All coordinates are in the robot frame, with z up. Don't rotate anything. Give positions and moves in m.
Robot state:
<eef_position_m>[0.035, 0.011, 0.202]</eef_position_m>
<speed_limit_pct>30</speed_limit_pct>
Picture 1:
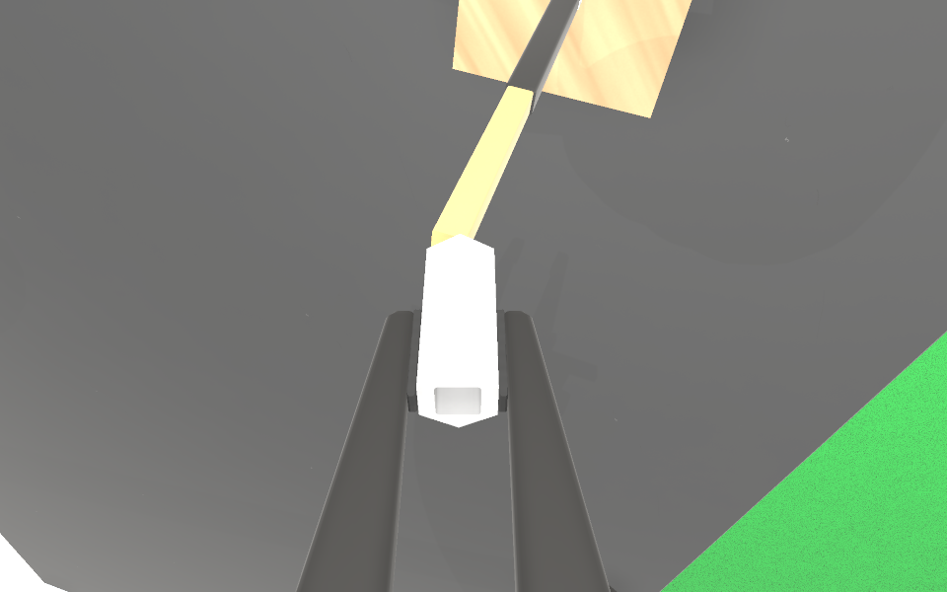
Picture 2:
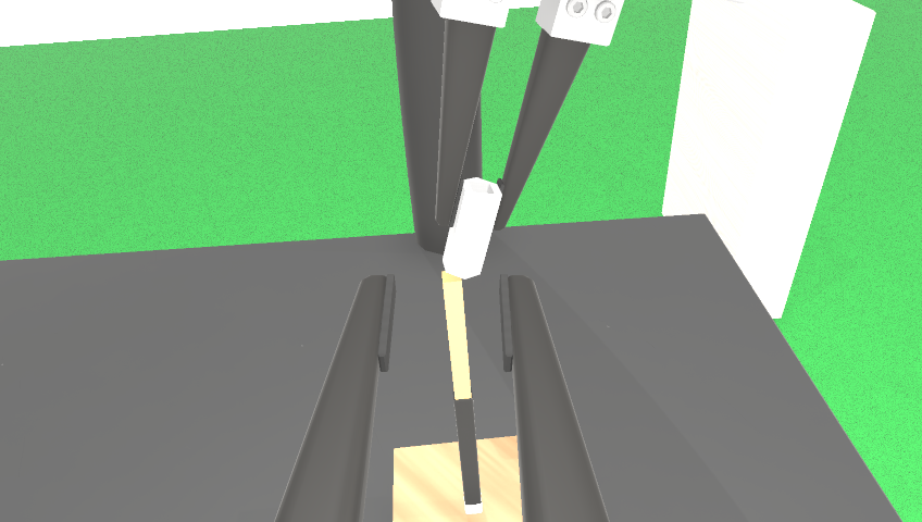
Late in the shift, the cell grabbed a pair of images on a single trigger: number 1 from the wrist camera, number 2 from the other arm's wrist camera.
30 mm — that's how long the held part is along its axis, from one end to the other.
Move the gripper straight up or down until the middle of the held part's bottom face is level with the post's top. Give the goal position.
[0.035, 0.011, 0.199]
